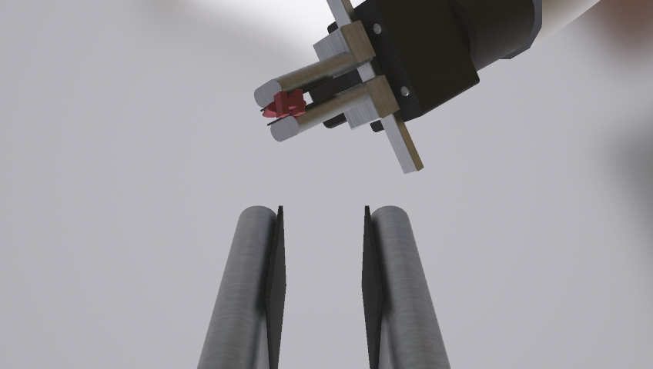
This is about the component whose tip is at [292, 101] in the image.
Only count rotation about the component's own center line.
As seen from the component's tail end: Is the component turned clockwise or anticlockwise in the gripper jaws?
anticlockwise
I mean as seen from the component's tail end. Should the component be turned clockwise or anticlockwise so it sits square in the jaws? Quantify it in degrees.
18 degrees clockwise
